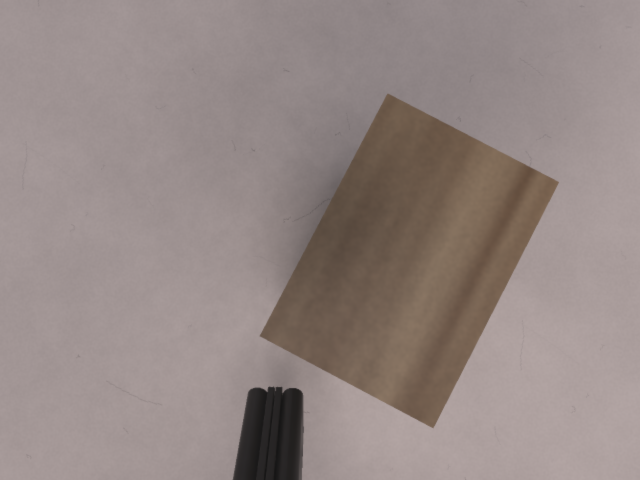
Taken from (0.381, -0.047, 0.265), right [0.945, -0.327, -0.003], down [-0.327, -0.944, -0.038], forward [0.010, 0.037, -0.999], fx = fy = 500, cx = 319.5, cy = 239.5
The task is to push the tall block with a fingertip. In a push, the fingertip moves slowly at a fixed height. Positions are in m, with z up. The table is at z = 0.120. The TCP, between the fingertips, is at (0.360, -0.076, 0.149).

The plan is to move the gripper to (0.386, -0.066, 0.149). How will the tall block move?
It slides, and turns counterclockwise by about 15° (seen from above).
